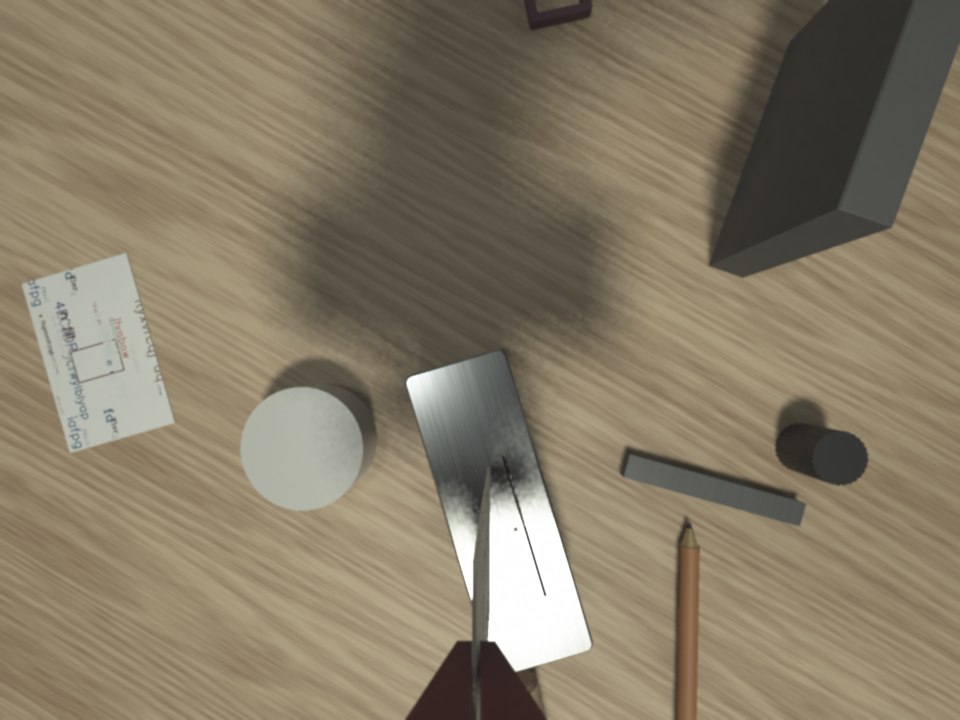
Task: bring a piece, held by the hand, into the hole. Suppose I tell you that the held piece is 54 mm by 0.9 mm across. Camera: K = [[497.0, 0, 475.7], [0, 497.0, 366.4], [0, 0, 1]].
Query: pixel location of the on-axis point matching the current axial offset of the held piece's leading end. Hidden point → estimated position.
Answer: [525, 528]
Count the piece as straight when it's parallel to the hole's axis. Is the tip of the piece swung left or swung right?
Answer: It's swung right.
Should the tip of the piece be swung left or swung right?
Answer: It should be swung left.
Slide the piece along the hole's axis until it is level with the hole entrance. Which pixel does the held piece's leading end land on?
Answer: [489, 537]
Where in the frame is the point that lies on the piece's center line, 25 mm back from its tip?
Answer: [486, 568]
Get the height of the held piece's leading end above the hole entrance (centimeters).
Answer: 0.19 cm
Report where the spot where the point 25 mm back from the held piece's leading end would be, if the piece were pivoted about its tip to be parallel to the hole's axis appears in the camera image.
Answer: [489, 567]
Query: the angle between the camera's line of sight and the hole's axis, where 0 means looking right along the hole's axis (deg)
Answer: 19°
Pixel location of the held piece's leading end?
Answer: [489, 539]
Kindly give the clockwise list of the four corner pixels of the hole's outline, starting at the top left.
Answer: [502, 459], [506, 458], [546, 593], [543, 594]
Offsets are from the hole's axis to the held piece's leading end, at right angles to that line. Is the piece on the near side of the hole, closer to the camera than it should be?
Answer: No
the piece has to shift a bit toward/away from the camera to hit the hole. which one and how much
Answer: toward, 2.8 mm
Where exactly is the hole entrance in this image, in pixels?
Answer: [524, 526]
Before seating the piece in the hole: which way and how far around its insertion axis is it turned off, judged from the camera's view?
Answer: clockwise 17°
